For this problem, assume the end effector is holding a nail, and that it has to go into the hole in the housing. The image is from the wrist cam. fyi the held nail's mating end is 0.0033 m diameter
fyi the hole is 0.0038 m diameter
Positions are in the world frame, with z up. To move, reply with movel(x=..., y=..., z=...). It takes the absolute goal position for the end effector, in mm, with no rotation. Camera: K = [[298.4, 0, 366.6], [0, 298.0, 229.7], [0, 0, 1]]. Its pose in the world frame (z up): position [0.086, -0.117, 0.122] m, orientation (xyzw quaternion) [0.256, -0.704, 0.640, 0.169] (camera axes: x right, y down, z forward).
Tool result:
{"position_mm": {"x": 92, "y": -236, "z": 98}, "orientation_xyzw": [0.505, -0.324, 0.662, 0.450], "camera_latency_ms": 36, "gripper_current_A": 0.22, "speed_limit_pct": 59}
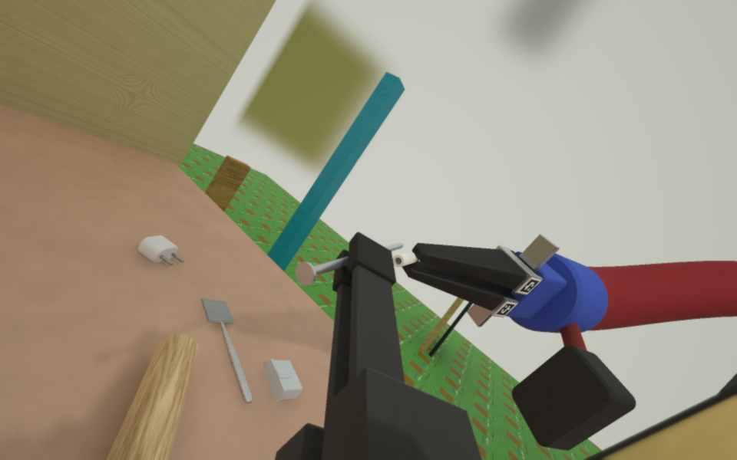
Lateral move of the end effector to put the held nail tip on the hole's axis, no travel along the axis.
movel(x=89, y=-236, z=89)
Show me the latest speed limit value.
59%
